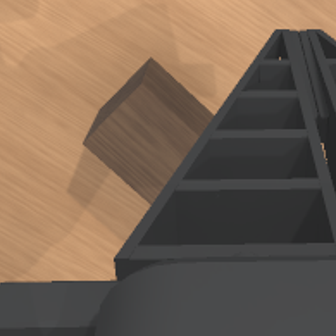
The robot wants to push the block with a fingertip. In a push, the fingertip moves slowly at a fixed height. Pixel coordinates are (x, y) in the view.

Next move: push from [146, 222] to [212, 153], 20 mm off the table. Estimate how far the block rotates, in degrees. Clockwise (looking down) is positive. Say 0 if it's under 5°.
-45
